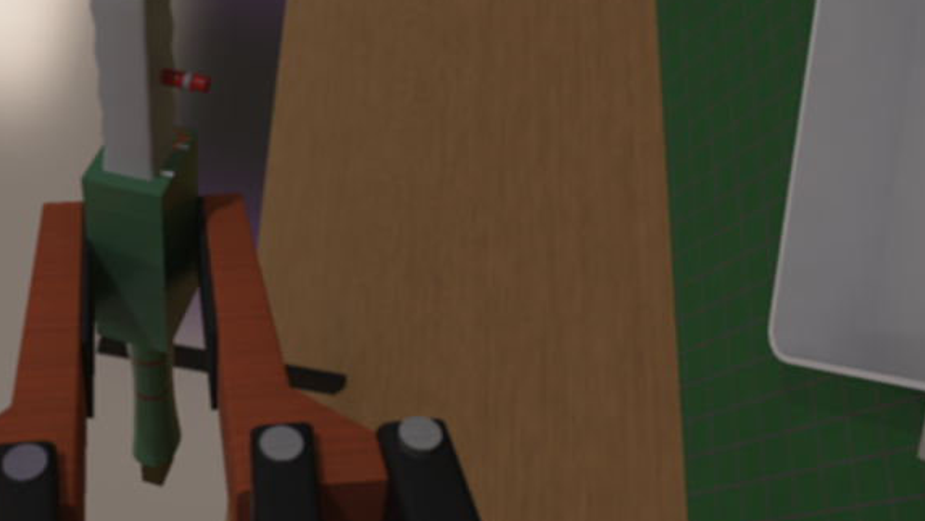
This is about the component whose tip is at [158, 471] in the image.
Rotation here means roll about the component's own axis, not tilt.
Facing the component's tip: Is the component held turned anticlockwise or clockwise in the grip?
anticlockwise
